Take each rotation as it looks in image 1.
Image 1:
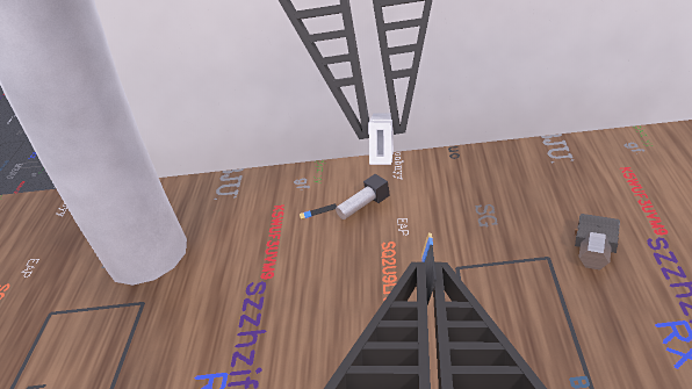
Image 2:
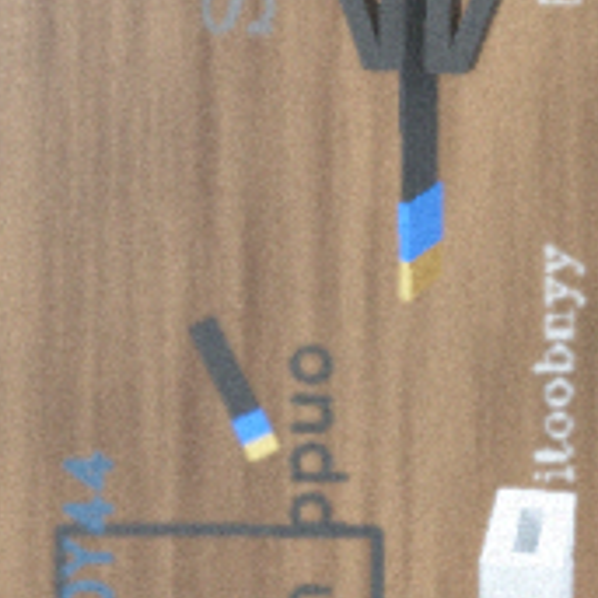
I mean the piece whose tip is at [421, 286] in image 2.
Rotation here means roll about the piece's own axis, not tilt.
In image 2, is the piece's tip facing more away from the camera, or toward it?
away
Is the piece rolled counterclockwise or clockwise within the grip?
clockwise
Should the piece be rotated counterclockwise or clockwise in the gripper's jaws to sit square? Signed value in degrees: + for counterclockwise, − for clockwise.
16
